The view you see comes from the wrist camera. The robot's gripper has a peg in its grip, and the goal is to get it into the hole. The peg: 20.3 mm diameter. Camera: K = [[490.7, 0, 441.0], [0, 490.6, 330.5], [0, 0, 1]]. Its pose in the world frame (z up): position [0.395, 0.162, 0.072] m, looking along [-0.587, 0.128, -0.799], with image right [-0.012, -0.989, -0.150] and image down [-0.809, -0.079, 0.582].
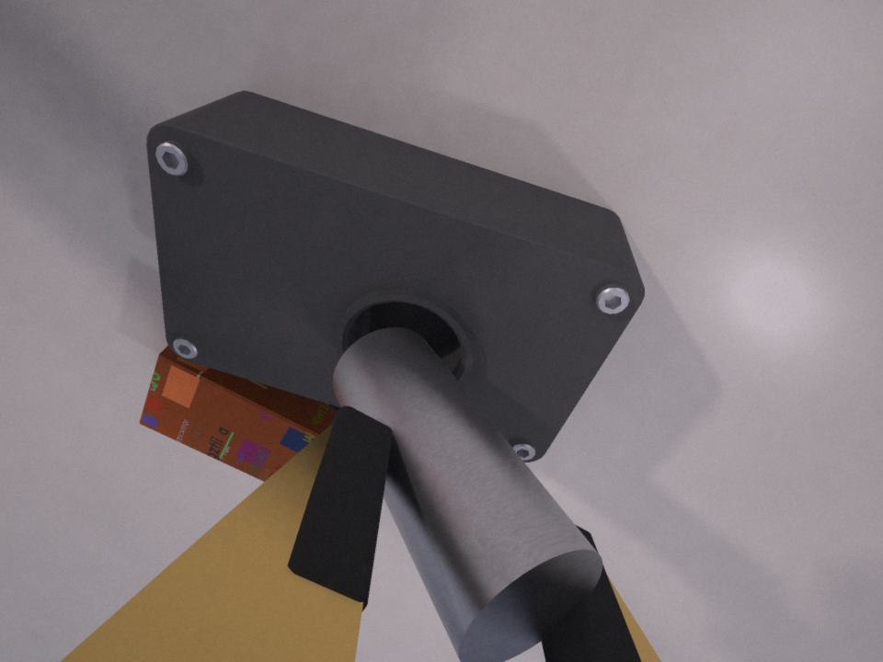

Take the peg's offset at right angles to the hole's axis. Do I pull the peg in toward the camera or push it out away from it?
Pull it in toward the camera, 1.0 mm.

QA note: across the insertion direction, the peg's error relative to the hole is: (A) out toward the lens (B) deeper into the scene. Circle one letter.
B

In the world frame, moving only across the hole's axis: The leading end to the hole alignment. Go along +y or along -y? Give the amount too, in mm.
2.4 mm -y

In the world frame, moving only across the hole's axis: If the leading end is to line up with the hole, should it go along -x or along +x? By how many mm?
0.2 mm +x

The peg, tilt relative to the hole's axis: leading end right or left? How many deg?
32° left

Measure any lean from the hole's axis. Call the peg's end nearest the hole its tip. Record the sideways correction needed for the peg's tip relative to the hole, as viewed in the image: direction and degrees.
Right, 32°

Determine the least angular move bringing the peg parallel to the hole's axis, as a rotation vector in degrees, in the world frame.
[-35, -2, 0]

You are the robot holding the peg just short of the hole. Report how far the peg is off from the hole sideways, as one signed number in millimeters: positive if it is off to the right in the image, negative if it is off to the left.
-2.2 mm

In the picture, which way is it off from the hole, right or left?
left

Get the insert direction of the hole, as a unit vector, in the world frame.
[0.00, 0.00, -1.00]

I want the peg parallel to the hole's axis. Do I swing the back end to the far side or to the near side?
Far side
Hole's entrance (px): (403, 353)
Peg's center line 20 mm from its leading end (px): (427, 441)
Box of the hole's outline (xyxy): [346, 304, 461, 397]
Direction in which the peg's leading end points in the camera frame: [-0.44, -0.50, 0.75]
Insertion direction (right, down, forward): [0.15, -0.58, 0.80]
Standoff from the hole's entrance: 6.0 mm
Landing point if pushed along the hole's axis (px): (391, 353)
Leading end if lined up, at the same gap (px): (396, 373)
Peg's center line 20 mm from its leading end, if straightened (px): (354, 453)
